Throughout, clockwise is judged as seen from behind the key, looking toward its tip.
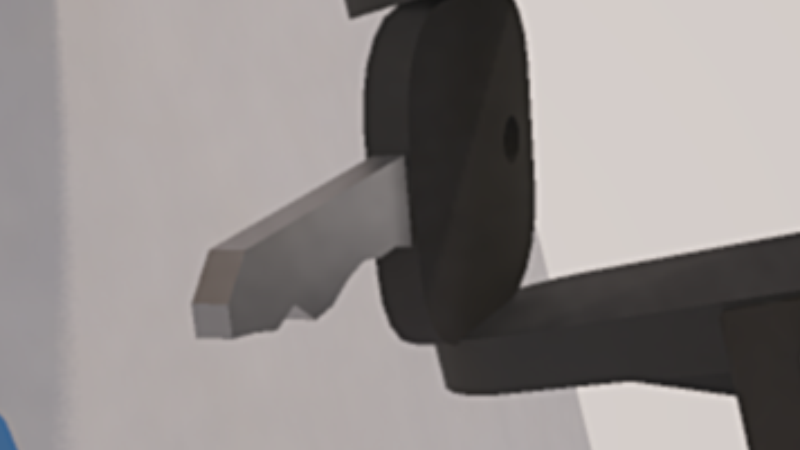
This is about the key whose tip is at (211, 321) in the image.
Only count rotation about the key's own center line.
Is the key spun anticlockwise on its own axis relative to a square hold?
yes
